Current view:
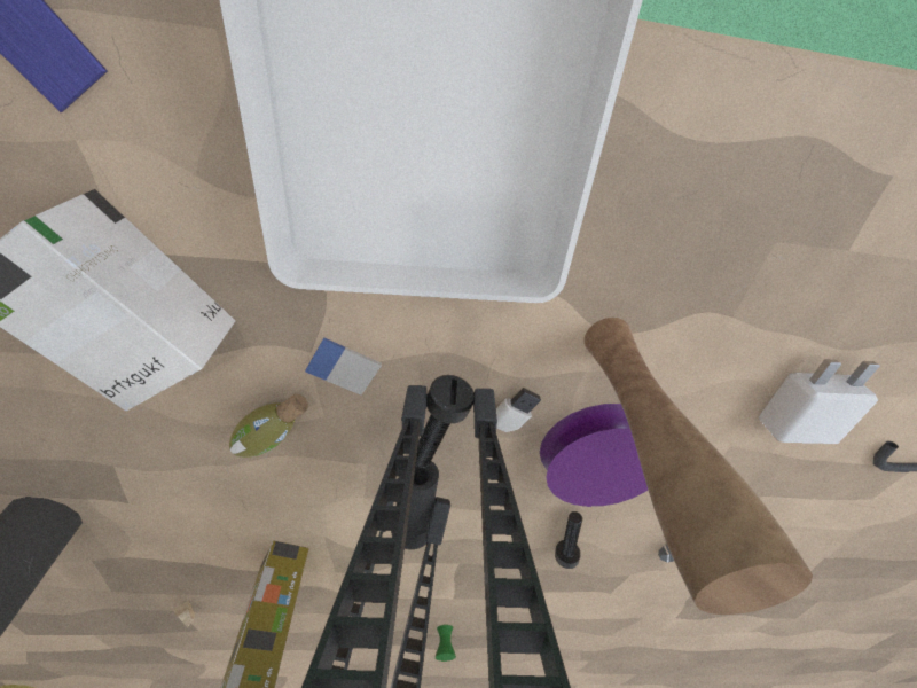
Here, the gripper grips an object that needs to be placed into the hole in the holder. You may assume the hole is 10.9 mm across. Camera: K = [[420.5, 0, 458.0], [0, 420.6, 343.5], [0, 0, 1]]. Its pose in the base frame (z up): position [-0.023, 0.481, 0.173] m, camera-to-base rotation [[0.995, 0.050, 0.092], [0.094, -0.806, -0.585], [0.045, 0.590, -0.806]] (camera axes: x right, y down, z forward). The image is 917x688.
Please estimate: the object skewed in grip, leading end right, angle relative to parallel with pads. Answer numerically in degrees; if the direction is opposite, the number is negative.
-15
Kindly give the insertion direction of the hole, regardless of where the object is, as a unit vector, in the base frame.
[-0.04, -1.00, 0.02]
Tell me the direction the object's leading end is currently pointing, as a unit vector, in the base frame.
[-0.20, -0.97, -0.16]
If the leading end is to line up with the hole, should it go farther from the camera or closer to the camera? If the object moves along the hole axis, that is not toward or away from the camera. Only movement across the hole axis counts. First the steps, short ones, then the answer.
Leading end at (421, 459), hole at (418, 473)
Gap along the axis ≈ 5.6 mm
Pushed straight in, it lands at (420, 466)
Its miss has a component of 6.5 px farther from the camera
Scale that way ≈ 1.65 px/mm
Offset = 6.5 / 1.65 = 3.9 mm
=> Closer
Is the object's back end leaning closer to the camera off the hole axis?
Yes
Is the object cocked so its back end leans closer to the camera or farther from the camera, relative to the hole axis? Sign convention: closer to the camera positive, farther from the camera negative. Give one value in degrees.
10
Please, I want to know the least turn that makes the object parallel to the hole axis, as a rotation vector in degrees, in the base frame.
[-10, 1, 9]
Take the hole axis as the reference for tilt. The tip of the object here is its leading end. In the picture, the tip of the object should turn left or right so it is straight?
right
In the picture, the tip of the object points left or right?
left
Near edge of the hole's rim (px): (417, 482)
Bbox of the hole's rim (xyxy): [407, 464, 429, 482]
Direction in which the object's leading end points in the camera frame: [-0.30, 0.67, 0.68]
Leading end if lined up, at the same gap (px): (419, 465)
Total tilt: 14°
